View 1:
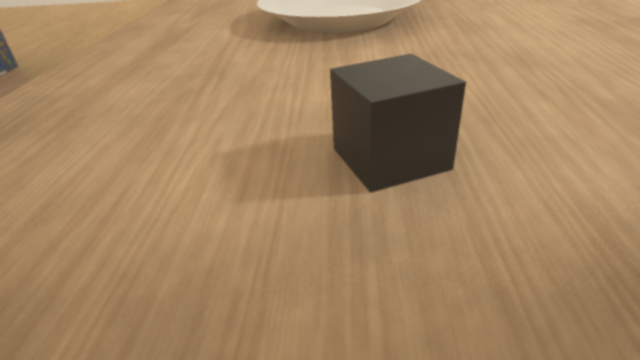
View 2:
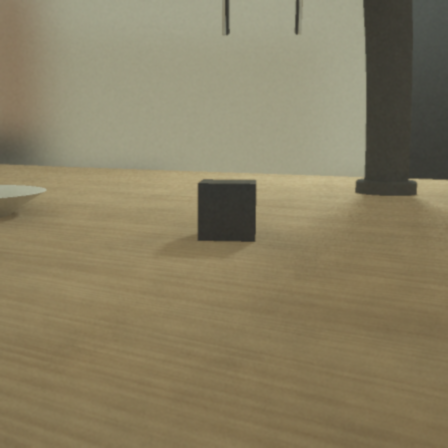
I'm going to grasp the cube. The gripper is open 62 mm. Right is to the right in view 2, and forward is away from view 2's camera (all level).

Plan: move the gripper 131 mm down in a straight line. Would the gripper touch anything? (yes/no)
no
